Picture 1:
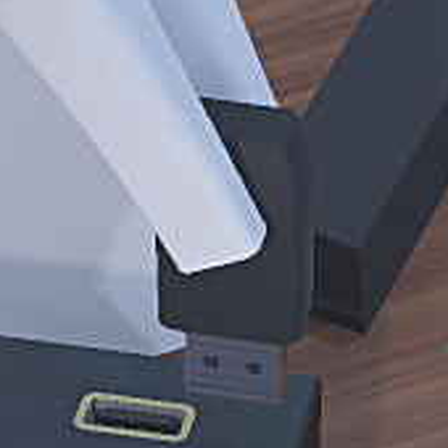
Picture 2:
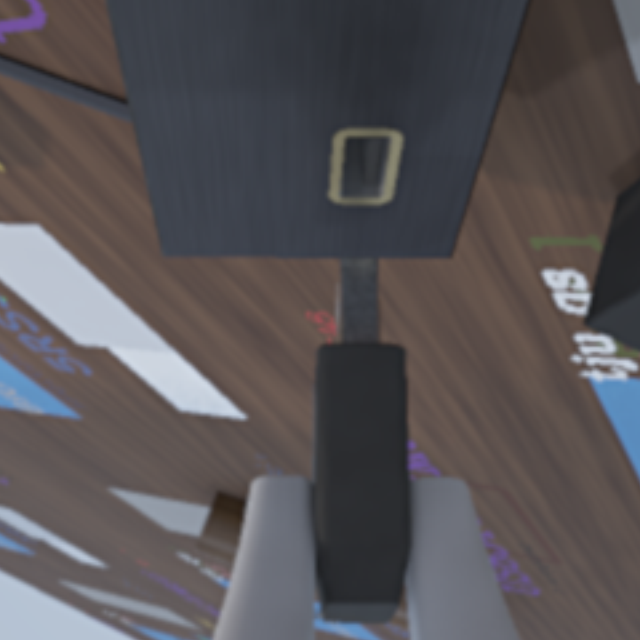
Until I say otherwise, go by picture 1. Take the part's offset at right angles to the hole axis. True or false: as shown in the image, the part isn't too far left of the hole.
True
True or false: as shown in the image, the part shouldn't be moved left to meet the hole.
False
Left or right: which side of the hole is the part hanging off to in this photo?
right
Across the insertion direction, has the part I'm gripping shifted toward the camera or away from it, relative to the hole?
It has shifted toward the camera.
